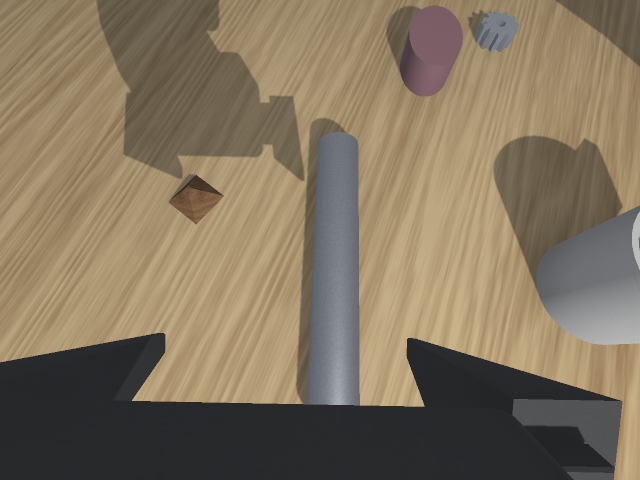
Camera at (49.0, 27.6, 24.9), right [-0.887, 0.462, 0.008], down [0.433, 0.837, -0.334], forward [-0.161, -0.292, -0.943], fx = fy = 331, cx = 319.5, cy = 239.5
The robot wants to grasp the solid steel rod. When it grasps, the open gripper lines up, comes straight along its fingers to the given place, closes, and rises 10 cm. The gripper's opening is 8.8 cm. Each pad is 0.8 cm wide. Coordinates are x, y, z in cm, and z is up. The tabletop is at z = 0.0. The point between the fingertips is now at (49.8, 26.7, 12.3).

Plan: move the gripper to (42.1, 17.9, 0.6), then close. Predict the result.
It swings in the fingers, since they grip too far from its center of mass.
